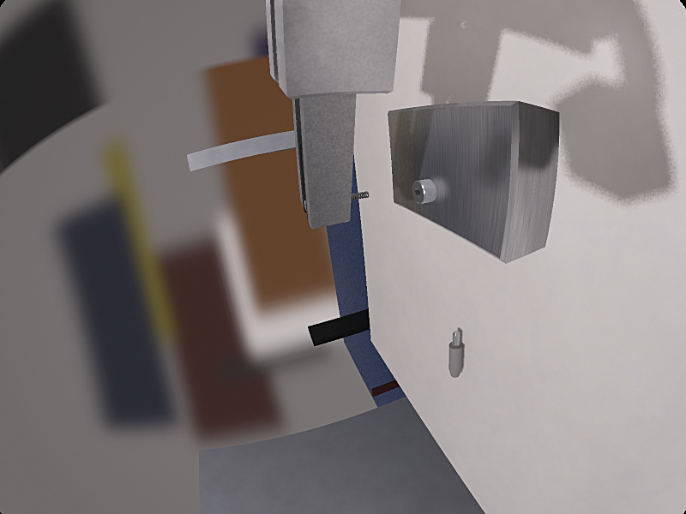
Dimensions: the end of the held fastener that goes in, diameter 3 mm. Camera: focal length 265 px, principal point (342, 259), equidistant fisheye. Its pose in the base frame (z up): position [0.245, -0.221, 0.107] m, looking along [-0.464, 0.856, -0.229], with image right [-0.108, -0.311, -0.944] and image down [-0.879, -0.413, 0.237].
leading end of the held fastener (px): (367, 194)
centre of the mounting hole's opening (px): (417, 192)
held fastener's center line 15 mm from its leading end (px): (334, 200)
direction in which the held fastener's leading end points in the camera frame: [0.95, -0.23, 0.23]
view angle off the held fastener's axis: 68.5 degrees
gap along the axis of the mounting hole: 25.5 mm
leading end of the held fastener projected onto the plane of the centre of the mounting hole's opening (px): (417, 186)
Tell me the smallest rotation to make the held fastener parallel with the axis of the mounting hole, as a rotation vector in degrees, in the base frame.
[0, 0, 0]
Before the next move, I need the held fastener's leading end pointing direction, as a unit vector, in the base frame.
[0.00, 0.00, -1.00]
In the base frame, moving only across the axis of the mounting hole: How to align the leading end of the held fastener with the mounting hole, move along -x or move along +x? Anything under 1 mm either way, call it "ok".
-x
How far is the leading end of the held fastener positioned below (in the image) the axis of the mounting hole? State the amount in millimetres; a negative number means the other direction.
-2.8
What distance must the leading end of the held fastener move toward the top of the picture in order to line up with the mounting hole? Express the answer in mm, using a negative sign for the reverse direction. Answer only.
-2.8
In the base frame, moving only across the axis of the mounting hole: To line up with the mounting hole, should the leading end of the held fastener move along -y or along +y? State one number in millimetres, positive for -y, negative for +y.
-0.1
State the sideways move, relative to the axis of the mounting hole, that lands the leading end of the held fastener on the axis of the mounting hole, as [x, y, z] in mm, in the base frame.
[-2.9, 0.1, 0.0]
